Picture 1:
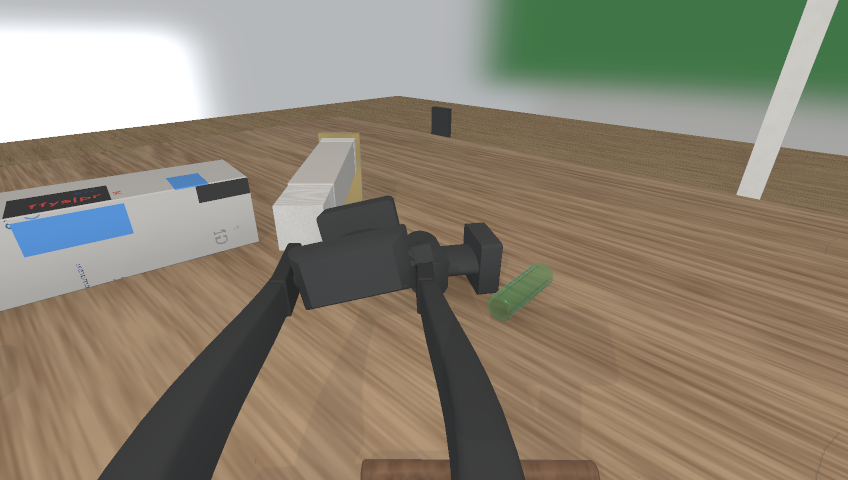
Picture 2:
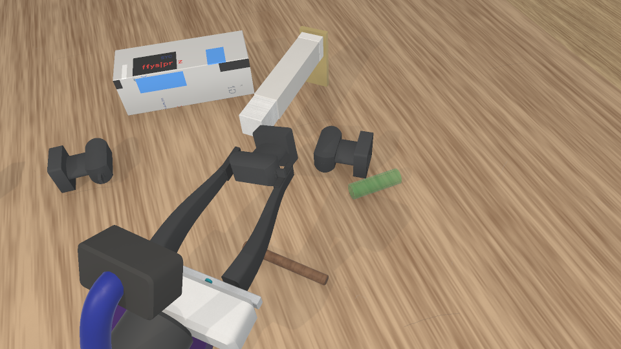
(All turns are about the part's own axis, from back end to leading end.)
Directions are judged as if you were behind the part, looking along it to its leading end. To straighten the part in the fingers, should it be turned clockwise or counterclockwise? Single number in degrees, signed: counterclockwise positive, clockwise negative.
-12
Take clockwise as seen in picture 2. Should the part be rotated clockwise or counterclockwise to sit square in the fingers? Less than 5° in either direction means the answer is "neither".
clockwise
